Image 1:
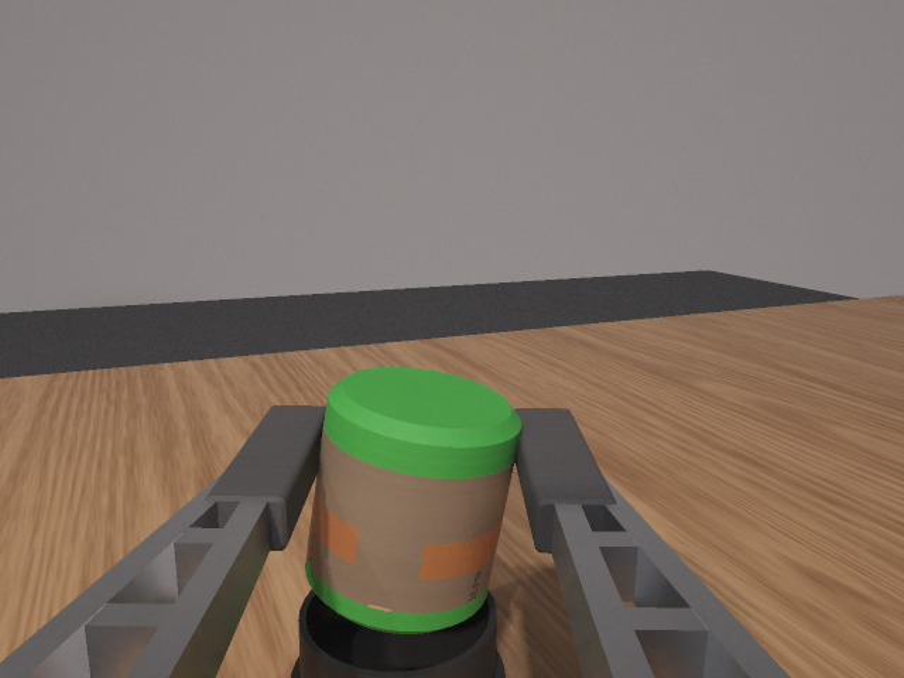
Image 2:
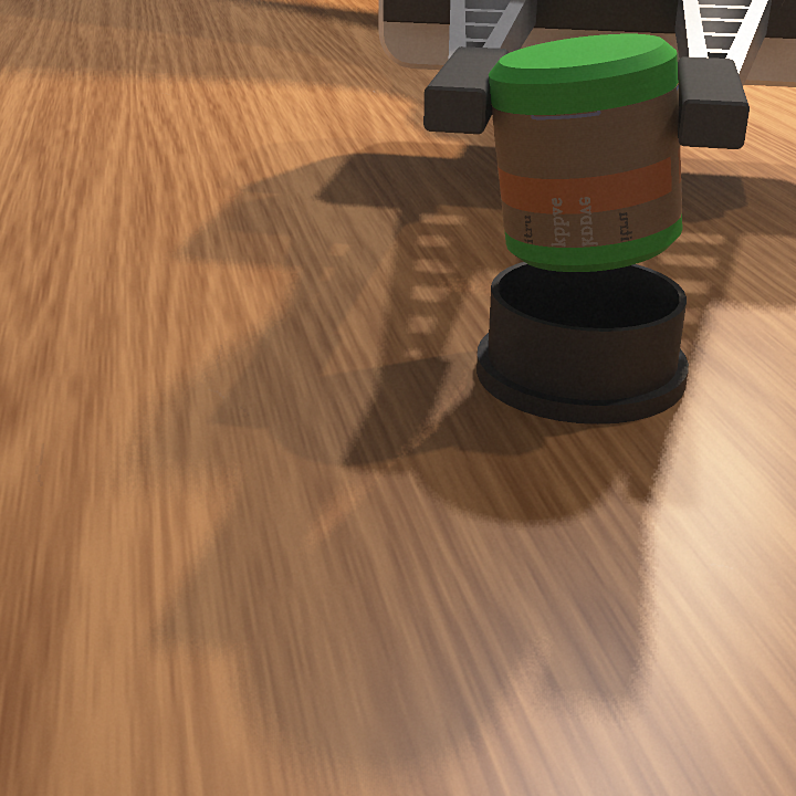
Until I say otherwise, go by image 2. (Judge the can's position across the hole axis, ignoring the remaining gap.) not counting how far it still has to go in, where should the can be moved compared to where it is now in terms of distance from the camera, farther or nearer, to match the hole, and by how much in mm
nearer, 3.3 mm
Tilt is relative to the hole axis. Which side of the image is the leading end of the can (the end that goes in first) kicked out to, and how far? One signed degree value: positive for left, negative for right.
-9°
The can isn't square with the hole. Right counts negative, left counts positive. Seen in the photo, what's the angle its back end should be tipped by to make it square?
-9°
